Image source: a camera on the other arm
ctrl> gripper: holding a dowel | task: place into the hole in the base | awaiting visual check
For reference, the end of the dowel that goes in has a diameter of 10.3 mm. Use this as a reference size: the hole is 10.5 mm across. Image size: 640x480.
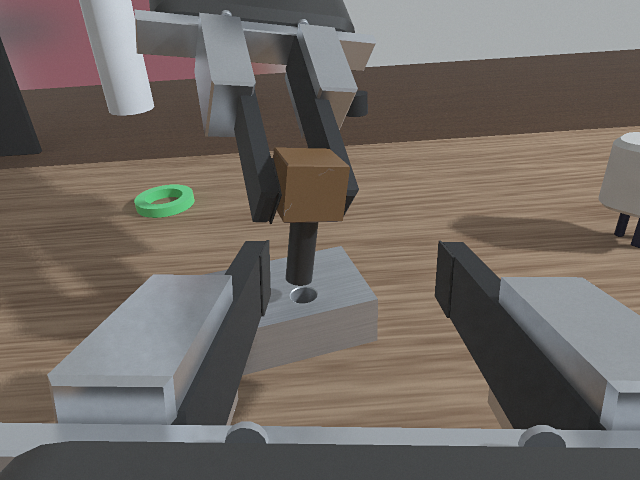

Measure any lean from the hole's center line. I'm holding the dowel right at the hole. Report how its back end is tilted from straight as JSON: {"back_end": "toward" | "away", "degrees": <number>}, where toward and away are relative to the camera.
{"back_end": "away", "degrees": 5}
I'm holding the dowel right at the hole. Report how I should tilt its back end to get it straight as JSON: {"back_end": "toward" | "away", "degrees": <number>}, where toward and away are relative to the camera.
{"back_end": "toward", "degrees": 5}
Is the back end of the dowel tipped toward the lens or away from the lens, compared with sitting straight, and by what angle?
Away from the lens, 5°
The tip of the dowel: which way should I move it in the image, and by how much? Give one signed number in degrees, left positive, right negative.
-9°
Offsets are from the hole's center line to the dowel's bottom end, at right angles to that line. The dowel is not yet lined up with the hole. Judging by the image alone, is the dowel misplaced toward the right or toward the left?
Toward the left
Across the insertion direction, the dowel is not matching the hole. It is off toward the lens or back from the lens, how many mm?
Toward the lens, 2 mm.
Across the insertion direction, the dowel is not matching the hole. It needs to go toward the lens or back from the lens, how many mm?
Back from the lens, 2 mm.
